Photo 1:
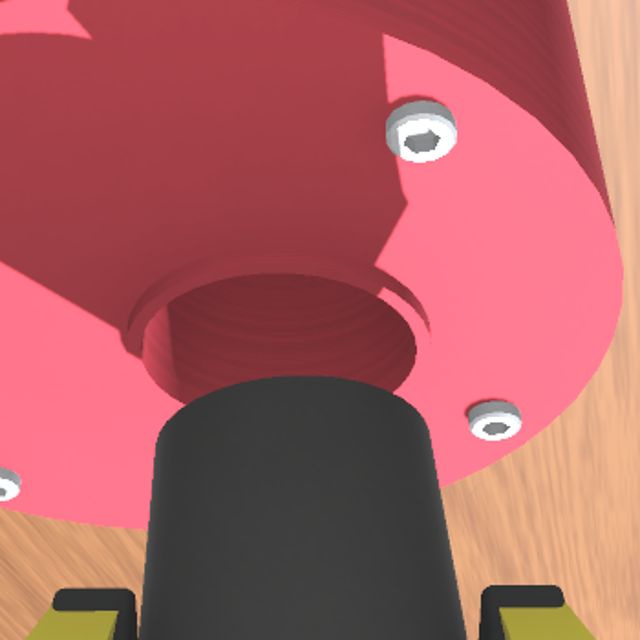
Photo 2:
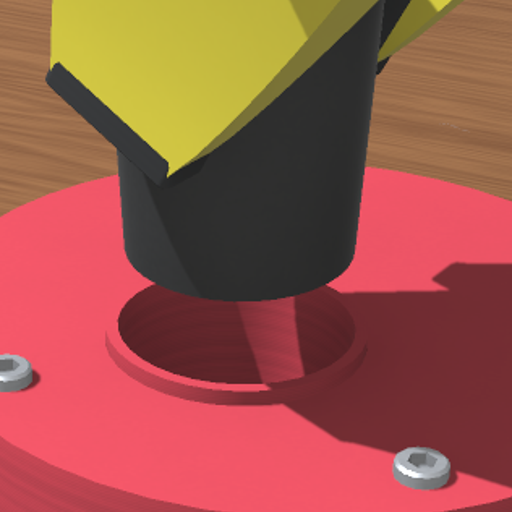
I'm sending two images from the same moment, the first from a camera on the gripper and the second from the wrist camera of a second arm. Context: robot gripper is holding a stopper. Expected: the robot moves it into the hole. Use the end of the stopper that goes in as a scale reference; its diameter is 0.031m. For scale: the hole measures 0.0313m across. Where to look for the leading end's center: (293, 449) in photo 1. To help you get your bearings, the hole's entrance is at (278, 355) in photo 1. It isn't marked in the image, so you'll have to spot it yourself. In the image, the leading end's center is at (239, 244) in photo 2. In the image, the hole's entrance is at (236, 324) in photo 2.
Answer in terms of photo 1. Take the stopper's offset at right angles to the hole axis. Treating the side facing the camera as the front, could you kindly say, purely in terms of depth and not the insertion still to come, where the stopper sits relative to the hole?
In front of it

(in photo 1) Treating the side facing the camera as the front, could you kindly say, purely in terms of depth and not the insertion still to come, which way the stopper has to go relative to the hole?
Toward the back
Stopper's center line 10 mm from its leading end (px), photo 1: (297, 537)

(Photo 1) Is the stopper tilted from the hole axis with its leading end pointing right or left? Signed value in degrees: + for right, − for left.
-3

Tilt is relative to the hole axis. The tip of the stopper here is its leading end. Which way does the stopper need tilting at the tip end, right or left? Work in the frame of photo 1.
Right
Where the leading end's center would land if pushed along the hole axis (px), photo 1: (293, 350)
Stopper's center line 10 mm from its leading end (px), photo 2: (241, 171)
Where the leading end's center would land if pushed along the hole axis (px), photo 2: (235, 331)

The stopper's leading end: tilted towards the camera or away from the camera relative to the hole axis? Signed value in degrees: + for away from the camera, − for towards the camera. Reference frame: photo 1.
0
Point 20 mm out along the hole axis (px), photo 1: (277, 519)

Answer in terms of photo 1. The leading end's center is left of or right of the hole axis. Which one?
Right

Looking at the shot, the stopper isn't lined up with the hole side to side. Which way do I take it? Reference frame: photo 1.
Left
